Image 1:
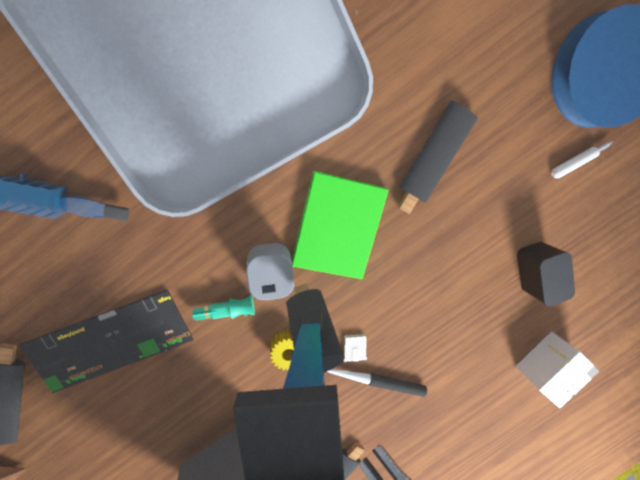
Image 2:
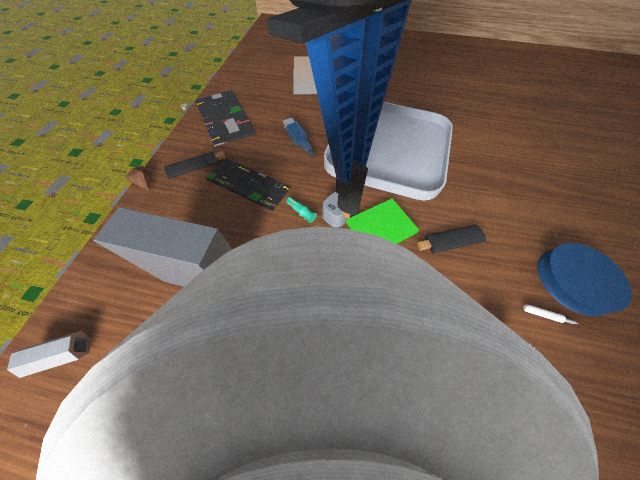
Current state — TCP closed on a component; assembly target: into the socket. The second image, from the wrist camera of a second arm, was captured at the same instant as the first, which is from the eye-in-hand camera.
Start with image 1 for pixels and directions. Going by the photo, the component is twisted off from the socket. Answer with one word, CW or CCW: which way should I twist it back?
CW

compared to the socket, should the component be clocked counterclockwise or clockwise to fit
clockwise

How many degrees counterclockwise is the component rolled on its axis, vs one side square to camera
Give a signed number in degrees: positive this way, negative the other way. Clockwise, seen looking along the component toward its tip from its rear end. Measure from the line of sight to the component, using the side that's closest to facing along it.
6

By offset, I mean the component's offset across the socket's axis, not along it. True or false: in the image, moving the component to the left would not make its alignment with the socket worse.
True

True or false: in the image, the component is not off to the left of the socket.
True

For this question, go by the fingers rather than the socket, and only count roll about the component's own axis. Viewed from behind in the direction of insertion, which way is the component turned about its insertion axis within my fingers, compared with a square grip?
Anticlockwise

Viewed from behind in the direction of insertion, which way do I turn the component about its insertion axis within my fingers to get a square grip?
Clockwise

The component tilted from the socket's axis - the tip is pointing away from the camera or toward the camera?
toward

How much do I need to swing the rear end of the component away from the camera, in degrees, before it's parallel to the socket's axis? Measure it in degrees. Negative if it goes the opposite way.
-4

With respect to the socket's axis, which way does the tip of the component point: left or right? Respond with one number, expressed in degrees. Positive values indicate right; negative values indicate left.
-1
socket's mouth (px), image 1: (268, 288)
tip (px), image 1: (301, 288)
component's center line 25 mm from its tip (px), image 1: (306, 306)
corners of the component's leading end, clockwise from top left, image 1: (294, 287), (306, 283), (308, 289), (296, 294)
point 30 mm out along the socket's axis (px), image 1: (269, 308)
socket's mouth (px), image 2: (332, 206)
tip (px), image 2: (346, 215)
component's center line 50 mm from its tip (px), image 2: (350, 188)
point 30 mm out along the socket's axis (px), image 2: (333, 189)
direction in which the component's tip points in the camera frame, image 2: [0.02, 0.42, 0.91]
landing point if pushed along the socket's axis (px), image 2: (346, 217)
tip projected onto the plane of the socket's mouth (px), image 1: (300, 286)

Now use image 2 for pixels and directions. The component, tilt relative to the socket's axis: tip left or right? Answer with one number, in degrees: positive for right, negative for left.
1
